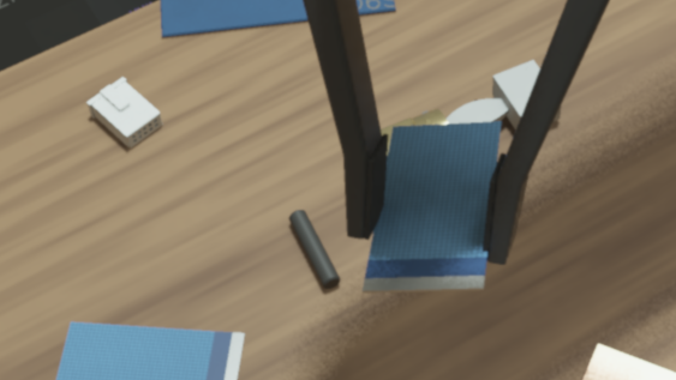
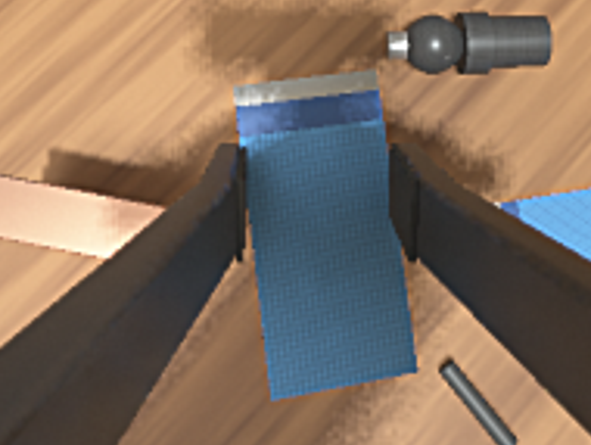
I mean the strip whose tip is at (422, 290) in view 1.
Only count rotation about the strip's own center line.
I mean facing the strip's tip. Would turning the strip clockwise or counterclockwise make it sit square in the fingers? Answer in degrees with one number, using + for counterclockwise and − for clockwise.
-10

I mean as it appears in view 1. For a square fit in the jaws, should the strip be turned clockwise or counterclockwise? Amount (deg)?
Clockwise, 10°
